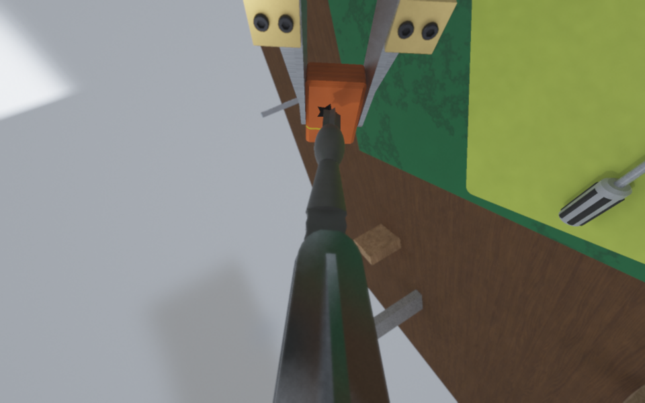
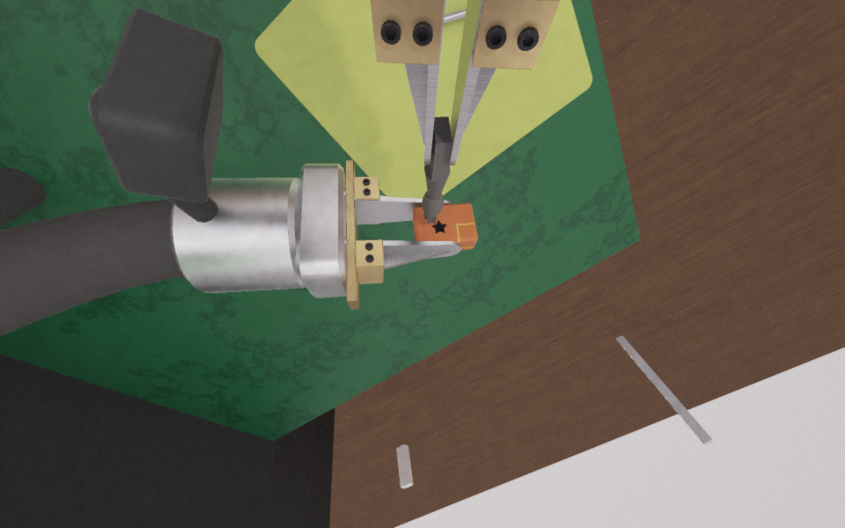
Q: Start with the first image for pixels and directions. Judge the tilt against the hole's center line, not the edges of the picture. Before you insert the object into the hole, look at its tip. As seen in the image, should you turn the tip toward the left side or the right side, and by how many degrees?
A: The left side, 2 degrees

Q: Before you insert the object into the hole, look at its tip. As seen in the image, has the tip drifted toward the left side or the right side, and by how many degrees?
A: The right side, 2 degrees

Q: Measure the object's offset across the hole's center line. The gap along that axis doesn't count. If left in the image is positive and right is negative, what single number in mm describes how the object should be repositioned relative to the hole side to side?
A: +2.5 mm

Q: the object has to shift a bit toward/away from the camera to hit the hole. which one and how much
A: away, 6.0 mm

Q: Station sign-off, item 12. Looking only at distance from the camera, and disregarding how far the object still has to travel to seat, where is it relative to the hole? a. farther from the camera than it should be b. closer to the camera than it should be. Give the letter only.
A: b
